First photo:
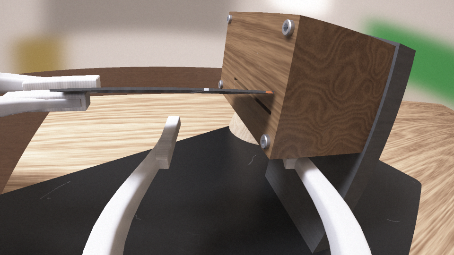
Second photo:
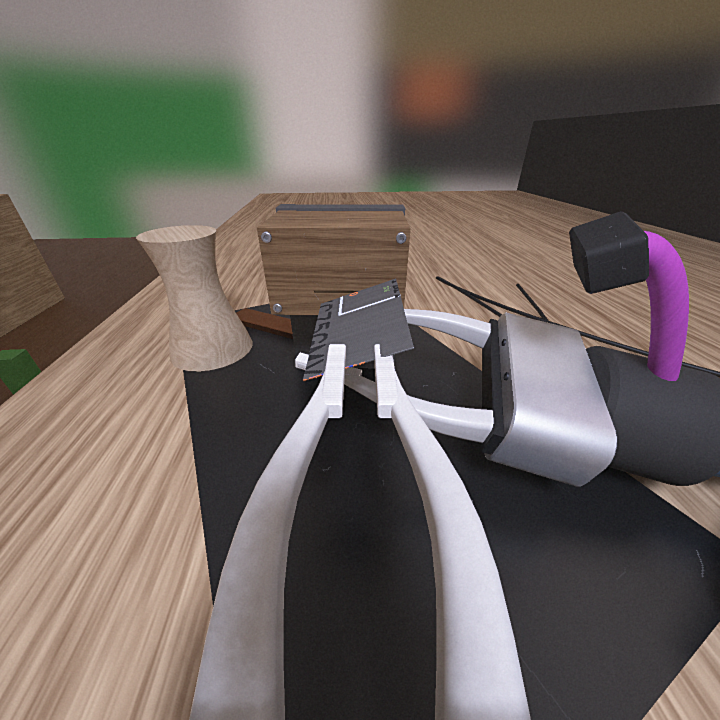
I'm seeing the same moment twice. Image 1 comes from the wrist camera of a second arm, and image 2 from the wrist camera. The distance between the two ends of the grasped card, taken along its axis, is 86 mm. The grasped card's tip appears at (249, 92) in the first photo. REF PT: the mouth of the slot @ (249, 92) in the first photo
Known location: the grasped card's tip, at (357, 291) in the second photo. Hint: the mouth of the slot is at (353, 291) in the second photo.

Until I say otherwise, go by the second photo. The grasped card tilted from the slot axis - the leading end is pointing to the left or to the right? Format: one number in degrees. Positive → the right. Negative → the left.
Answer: -1

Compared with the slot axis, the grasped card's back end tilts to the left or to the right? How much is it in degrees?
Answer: Right, 1°

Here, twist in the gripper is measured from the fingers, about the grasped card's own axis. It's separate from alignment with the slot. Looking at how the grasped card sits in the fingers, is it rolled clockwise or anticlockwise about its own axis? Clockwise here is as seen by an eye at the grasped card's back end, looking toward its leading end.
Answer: Anticlockwise

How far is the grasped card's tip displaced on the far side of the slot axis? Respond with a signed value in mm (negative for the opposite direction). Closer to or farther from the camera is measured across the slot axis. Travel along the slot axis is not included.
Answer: -0.8

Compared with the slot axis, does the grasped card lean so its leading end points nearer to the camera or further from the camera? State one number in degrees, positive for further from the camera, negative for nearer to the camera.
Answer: 0

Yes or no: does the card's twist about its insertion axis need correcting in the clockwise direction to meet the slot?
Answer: Yes

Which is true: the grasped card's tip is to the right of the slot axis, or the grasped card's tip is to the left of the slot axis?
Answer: Right

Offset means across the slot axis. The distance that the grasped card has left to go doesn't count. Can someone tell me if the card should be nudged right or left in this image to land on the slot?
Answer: It should be nudged left.
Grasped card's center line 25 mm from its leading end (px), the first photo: (199, 91)
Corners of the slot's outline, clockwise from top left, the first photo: (234, 77), (270, 111), (269, 115), (234, 79)
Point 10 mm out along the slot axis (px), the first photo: (230, 91)
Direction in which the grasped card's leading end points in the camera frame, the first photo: [0.95, -0.01, 0.30]
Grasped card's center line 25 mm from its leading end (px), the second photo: (357, 307)
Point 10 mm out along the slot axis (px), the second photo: (353, 297)
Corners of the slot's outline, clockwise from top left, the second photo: (314, 290), (393, 291), (393, 293), (314, 292)
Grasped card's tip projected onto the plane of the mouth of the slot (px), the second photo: (357, 291)
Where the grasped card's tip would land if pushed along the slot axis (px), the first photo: (251, 93)
